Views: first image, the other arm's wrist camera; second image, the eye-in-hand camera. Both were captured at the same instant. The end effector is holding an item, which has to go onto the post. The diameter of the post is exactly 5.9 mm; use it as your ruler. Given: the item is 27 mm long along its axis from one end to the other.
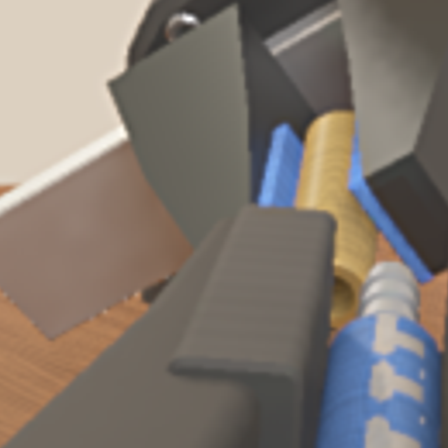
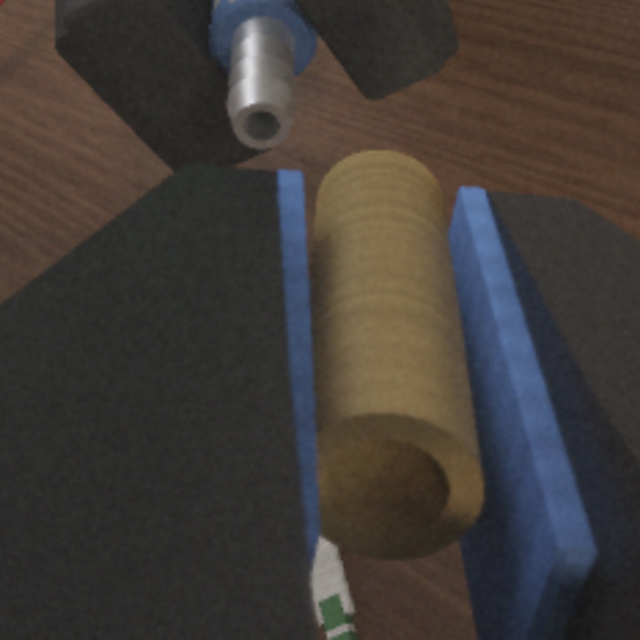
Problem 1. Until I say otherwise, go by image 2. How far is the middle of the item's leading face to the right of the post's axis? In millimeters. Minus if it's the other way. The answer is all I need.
8.8
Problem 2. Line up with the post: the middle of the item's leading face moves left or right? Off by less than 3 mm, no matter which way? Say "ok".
left
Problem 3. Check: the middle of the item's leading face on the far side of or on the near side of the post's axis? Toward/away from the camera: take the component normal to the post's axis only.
far side
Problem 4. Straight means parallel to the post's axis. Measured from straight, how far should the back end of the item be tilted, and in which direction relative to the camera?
9°, away from the camera
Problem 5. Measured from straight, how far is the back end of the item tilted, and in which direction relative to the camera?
9°, toward the camera
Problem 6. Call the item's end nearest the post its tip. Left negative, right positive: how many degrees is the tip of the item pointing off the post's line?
4°
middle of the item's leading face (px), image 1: [325, 296]
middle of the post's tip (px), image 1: [391, 281]
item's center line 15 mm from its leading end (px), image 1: [337, 206]
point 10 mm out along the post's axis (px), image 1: [395, 230]
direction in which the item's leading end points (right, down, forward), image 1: [-0.02, 0.65, -0.76]
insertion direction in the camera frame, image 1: [-0.01, 0.52, -0.85]
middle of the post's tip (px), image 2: [261, 126]
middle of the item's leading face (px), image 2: [379, 204]
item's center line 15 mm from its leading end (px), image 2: [383, 334]
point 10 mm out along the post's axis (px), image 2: [259, 207]
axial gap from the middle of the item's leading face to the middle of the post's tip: 6.7 mm
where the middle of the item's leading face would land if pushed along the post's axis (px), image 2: [372, 150]
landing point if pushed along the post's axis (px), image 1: [319, 332]
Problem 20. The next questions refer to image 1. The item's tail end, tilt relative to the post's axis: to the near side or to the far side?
near side
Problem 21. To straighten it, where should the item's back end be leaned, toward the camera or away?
It should be leaned away from the camera.
